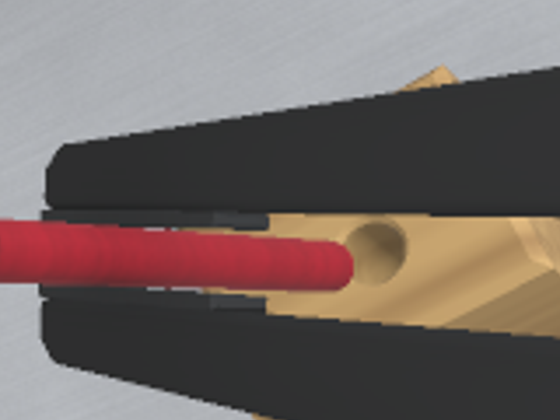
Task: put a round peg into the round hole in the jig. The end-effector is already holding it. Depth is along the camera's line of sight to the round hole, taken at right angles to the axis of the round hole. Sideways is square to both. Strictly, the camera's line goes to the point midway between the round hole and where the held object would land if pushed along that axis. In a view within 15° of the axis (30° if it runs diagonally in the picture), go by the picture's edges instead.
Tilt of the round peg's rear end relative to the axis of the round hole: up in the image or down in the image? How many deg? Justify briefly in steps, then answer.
Leading end at [329, 266]
30 mm back along its center line: [144, 257]
If it were straight, that would be at [158, 131]
The difference has a component of 105.6 px down in the image
At about 13.16 px/mm, that's 105.6 / 13.16 = 8.0 mm
Its rear end leans asin(8.0 / 30) = 15° that way, so its leading end points up in the image
=> down, 15 degrees
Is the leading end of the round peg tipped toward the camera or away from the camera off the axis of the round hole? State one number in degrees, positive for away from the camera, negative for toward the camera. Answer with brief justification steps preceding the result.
Leading end at [329, 266]
30 mm back along its center line: [144, 257]
If it were straight, that would be at [158, 131]
The difference has a component of 59.2 px toward the camera
At about 10.71 px/mm, that's 59.2 / 10.71 = 5.5 mm
Its rear end leans asin(5.5 / 30) = 11° that way, so its leading end points away from the camera
=> 11
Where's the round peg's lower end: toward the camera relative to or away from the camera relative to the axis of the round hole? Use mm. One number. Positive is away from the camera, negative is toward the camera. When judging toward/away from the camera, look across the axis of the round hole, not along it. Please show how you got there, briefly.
Leading end at [329, 266], round hole at [369, 251]
Gap along the axis ≈ 7.1 mm
Pushed straight in, it lands at [364, 294]
Its miss has a component of 25.4 px toward the camera
Scale that way ≈ 10.13 px/mm
Offset = 25.4 / 10.13 = 2.5 mm
=> -2.5
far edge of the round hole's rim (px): [346, 232]
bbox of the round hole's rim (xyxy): [337, 220, 402, 282]
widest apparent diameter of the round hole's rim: 68 px
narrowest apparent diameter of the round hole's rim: 59 px
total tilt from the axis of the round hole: 19 degrees
